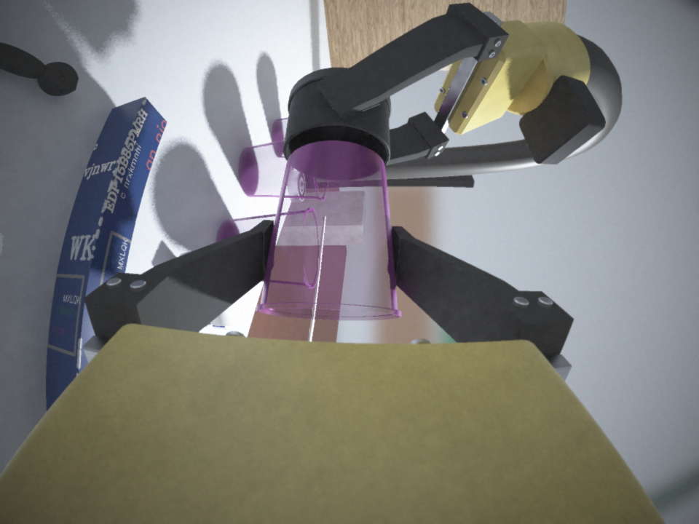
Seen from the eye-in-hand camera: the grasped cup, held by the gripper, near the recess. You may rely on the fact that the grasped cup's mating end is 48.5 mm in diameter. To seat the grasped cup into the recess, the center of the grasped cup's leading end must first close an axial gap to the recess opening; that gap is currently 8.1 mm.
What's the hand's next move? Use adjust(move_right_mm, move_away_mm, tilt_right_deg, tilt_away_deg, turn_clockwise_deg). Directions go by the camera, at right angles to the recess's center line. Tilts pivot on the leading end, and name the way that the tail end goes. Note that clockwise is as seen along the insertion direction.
adjust(0.0, 0.9, 0, 0, 0)

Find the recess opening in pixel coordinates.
(336, 156)

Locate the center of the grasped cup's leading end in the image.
(335, 168)

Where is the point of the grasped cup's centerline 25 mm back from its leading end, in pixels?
(333, 215)

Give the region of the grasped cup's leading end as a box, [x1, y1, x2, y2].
[286, 140, 384, 190]

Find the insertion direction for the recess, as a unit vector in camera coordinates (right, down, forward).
[0.03, -0.97, 0.24]

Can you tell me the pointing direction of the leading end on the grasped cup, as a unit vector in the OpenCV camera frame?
[0.03, -0.97, 0.24]

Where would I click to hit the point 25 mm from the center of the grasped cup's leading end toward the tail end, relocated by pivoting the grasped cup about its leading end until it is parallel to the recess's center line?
(333, 215)

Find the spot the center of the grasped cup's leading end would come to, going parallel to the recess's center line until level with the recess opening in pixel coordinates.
(336, 155)
